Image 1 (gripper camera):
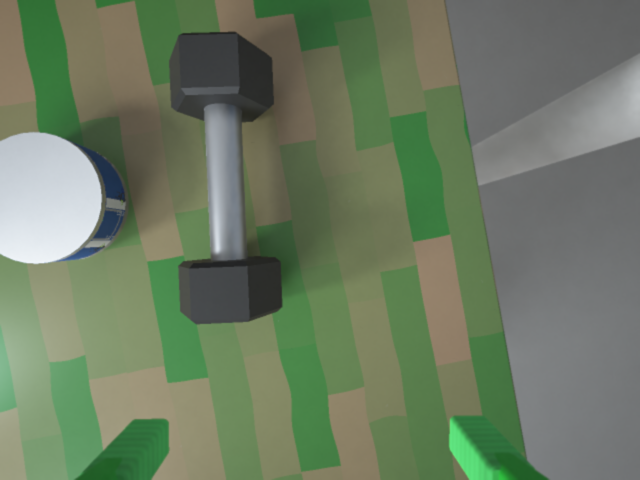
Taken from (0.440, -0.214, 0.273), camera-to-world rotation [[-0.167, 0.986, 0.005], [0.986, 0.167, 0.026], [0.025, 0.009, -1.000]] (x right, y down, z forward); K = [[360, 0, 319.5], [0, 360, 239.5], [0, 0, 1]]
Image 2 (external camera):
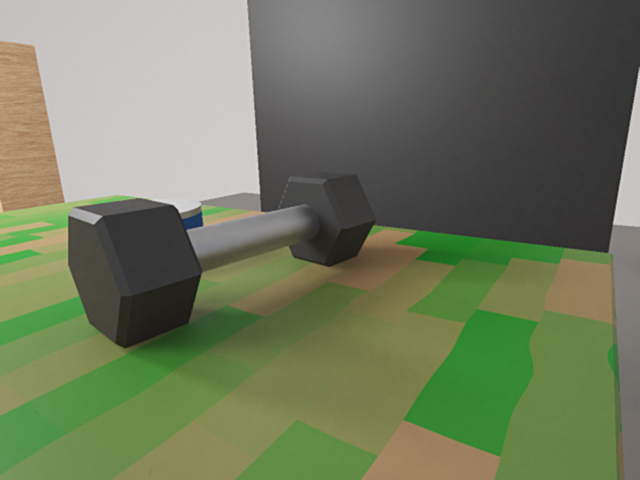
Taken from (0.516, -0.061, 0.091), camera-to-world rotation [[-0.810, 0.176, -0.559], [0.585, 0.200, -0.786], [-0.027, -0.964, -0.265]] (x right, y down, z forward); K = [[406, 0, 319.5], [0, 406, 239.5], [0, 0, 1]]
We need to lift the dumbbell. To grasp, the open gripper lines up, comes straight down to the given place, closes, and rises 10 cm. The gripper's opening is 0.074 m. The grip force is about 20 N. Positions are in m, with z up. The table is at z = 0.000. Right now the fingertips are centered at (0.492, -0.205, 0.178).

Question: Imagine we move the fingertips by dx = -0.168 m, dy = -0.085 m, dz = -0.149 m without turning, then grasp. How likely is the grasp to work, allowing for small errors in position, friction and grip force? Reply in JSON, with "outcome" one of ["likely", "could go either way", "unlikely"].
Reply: {"outcome": "unlikely"}

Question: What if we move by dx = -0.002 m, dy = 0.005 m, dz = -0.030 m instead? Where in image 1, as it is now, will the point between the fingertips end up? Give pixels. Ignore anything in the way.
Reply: (327, 384)

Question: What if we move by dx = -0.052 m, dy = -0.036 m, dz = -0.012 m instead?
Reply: (218, 219)

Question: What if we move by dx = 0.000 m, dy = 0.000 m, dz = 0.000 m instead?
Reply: (310, 435)

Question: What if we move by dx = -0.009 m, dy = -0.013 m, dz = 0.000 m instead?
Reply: (269, 393)

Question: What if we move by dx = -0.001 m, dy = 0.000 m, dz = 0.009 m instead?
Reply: (311, 450)

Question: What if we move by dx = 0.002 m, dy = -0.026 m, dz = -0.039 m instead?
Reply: (239, 370)

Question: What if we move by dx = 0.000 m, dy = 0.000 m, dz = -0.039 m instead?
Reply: (310, 377)
